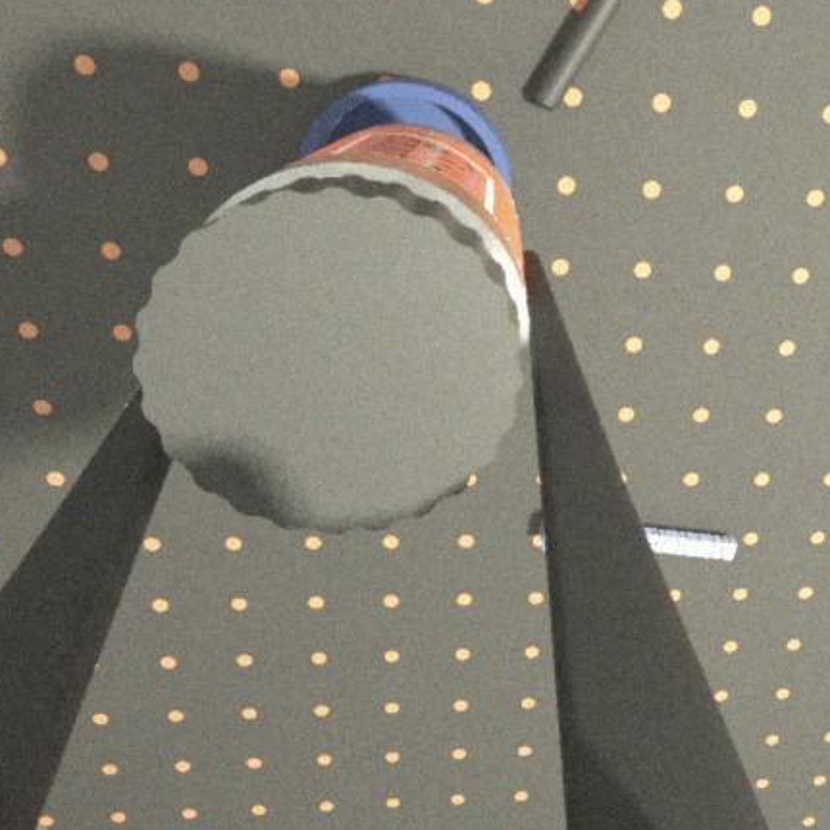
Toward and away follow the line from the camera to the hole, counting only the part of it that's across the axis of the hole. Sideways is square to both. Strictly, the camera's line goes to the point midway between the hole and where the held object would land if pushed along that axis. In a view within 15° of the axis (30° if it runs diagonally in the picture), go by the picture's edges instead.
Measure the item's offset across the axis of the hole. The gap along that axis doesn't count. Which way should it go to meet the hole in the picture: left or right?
Left
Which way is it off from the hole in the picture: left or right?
Right
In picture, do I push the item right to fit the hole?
No
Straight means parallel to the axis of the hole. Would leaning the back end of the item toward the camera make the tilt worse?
Yes
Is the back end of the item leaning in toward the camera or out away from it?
toward
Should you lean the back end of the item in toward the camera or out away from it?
away
